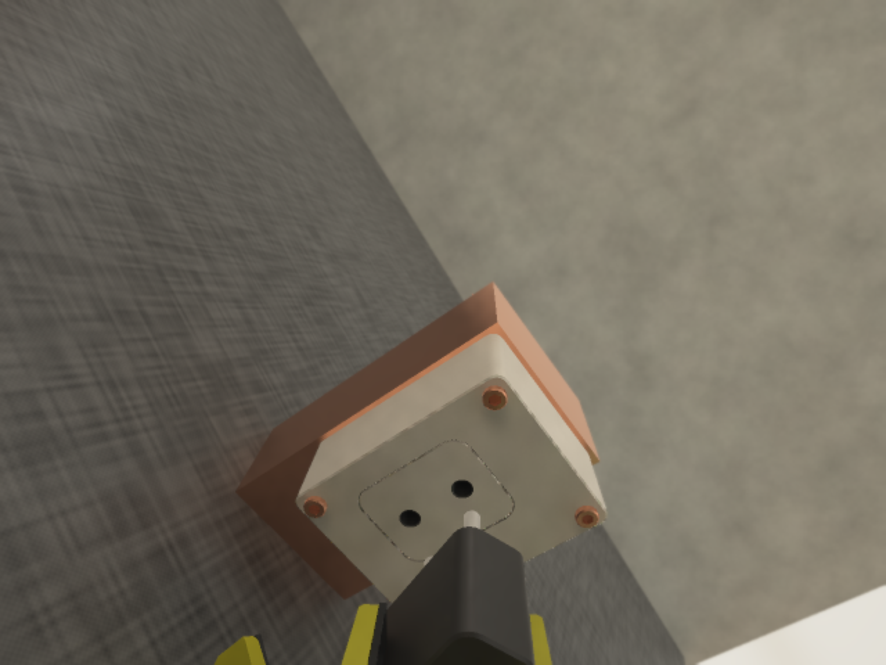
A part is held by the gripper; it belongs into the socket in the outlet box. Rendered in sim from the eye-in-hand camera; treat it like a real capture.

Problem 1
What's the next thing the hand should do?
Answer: Twist the part 20.2° clockwise, as seen from its tail end. Move the part 5.2 mm to the left. Then guide it straight in.
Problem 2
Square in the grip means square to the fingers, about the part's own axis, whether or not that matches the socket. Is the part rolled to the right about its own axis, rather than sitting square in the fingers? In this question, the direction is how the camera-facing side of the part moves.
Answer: yes
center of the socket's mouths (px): (435, 504)
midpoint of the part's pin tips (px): (451, 539)
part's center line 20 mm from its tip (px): (448, 598)
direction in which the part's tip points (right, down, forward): [0.05, -0.38, 0.93]
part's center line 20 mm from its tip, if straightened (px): (448, 598)
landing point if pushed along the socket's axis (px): (453, 505)
